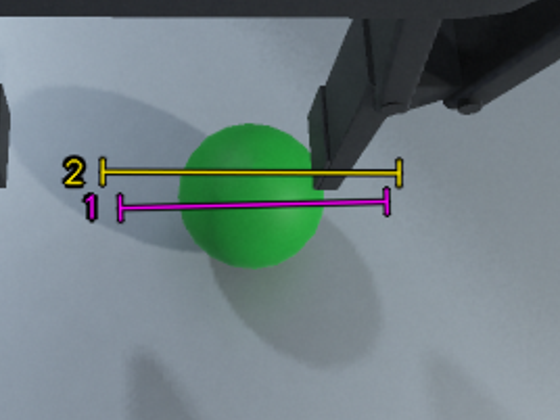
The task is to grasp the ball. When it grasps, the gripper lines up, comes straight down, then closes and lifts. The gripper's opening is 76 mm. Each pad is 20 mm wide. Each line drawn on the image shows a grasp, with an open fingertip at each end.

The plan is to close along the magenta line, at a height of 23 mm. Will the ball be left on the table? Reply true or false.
false
